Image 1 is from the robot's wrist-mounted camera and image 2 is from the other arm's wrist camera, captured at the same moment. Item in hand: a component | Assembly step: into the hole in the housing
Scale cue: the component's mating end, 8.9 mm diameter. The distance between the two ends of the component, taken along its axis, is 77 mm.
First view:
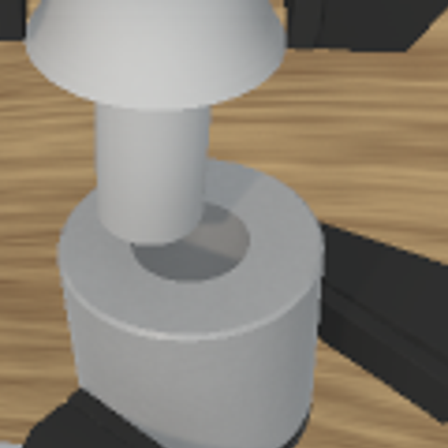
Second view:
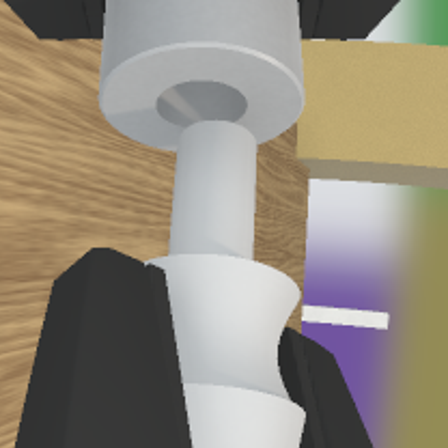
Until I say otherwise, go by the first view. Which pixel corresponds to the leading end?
(149, 211)

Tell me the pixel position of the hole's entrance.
(190, 240)

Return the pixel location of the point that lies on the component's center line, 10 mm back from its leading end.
(152, 123)

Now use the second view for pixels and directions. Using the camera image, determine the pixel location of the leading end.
(217, 141)

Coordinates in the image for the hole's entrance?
(201, 105)

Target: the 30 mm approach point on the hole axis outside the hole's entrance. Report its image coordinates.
(201, 360)

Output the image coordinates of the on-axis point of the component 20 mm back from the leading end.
(208, 299)

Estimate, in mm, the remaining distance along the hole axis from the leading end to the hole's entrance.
3.1 mm

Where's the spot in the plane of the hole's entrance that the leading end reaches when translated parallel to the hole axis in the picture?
(217, 119)

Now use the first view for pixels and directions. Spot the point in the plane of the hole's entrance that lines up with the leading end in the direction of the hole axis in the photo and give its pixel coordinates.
(151, 235)

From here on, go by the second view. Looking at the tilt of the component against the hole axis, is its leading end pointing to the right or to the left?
right

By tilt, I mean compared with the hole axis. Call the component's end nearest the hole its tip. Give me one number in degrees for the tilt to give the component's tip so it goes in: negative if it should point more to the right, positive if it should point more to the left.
+3.1°

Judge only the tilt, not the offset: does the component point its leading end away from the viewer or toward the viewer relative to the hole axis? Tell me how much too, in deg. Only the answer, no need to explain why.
away, 3.3°

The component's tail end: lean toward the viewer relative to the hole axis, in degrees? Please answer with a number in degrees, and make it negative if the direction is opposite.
+3.3

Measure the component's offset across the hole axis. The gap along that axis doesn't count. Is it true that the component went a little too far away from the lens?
Yes

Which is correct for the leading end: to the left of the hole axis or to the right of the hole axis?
right

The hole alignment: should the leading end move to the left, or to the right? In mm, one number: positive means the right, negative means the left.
-1.8
